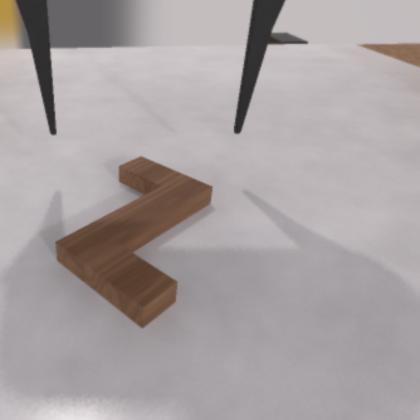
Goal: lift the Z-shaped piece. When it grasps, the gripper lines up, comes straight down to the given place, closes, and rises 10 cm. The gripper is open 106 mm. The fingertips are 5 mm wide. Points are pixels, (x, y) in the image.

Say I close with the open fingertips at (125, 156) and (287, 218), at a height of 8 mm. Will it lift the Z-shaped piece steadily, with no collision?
No
